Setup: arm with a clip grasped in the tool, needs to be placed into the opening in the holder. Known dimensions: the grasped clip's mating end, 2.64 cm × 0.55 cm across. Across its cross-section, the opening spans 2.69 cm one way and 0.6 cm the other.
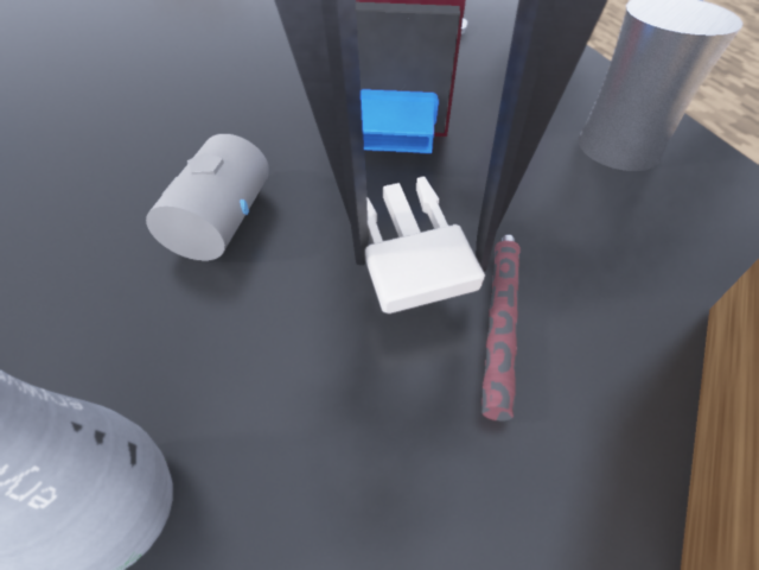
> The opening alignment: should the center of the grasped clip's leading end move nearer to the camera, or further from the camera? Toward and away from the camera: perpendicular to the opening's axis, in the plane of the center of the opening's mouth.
Further

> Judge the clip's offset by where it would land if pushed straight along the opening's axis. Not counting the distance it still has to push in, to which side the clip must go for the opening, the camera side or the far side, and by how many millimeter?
To the far side, 2.3 mm.

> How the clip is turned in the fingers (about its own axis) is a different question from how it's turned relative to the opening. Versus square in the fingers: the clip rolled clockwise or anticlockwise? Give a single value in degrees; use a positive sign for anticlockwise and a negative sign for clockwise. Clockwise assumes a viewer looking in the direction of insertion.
-1.6

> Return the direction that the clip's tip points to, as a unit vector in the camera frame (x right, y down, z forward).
[-0.28, -0.80, 0.53]

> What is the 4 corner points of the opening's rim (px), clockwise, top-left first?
[359, 133], [429, 136], [428, 150], [360, 147]

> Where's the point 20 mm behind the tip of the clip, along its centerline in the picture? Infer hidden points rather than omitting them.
[409, 234]

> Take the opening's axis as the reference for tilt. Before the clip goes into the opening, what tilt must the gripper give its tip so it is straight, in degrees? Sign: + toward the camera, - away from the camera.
-5.9°

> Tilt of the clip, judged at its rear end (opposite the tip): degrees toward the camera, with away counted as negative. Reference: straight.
-5.9°

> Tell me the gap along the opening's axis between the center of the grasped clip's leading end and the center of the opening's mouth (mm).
32.8

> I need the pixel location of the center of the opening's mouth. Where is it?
[394, 142]

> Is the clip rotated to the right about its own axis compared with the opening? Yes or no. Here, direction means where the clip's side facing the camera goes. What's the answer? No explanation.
No

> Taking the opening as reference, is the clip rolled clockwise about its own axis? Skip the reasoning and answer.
No

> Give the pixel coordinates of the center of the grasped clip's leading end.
[390, 190]

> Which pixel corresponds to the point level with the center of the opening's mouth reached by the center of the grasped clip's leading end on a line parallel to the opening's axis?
[395, 136]

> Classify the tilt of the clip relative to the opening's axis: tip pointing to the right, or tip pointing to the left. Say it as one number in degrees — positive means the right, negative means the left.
-20.5

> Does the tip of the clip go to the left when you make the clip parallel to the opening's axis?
No

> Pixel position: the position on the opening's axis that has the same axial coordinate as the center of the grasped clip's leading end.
[389, 195]

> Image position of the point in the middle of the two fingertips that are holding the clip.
[420, 259]
